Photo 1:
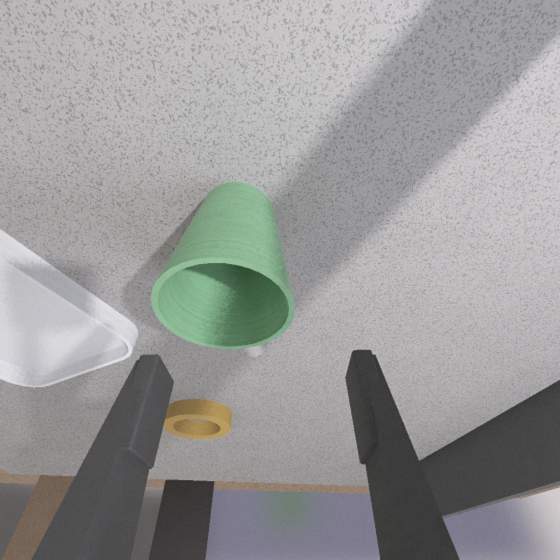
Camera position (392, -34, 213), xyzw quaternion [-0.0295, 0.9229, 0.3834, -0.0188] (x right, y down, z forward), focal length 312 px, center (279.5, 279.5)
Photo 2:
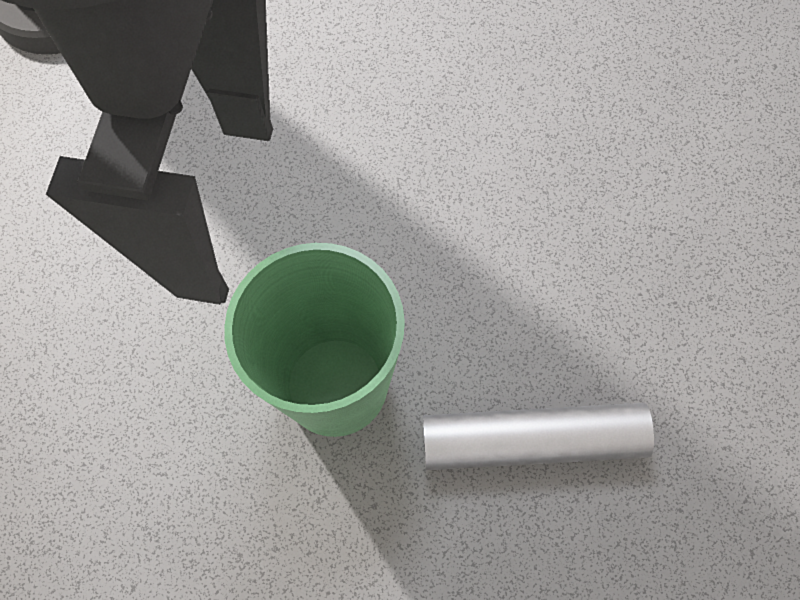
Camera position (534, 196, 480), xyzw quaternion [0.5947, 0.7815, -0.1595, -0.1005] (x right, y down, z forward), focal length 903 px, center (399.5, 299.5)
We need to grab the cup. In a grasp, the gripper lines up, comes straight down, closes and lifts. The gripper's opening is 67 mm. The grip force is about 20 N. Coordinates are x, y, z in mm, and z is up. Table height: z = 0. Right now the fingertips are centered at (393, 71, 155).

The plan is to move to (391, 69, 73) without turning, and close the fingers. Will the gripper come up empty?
Yes

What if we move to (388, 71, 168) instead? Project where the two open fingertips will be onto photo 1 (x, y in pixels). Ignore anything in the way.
(171, 405) and (367, 401)

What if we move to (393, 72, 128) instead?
(183, 313) and (337, 310)
